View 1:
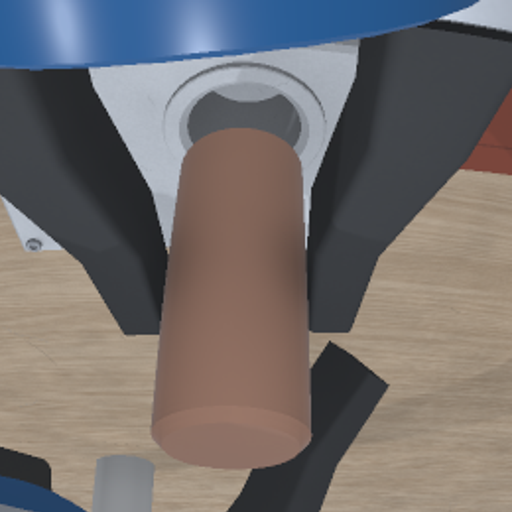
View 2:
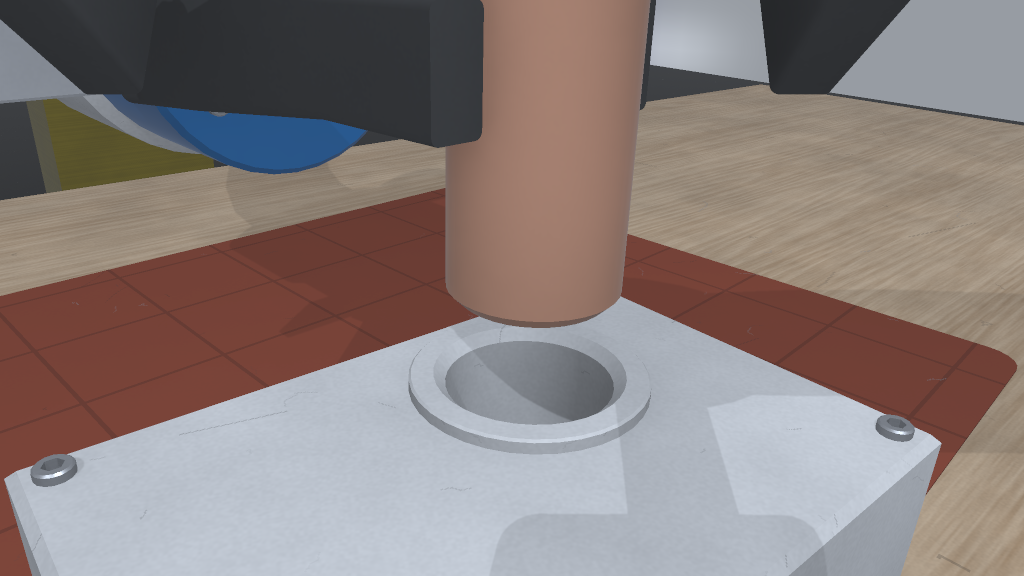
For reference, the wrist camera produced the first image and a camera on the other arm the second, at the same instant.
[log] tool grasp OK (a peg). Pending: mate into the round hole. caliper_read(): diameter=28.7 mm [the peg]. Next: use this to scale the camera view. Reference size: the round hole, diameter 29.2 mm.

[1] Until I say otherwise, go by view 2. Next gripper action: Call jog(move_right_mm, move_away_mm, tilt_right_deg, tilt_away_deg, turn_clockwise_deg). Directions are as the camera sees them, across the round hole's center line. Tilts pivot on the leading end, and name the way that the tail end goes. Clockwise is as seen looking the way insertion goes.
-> jog(0.1, -0.1, 0, 0, 0)
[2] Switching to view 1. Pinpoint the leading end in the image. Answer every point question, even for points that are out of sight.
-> (241, 168)
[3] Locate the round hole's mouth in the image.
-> (243, 132)
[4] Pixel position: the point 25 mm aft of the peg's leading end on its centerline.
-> (238, 244)
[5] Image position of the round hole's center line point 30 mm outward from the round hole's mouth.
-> (239, 214)
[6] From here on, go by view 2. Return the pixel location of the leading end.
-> (532, 294)
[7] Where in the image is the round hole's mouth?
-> (529, 370)
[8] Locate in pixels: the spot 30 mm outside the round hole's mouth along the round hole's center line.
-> (537, 203)
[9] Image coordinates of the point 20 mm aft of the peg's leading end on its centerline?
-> (538, 176)
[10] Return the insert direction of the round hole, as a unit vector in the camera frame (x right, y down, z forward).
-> [-0.03, 0.91, 0.40]
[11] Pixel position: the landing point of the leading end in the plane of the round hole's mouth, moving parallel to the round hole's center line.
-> (529, 369)
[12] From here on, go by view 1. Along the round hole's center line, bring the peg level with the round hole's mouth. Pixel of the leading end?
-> (243, 132)
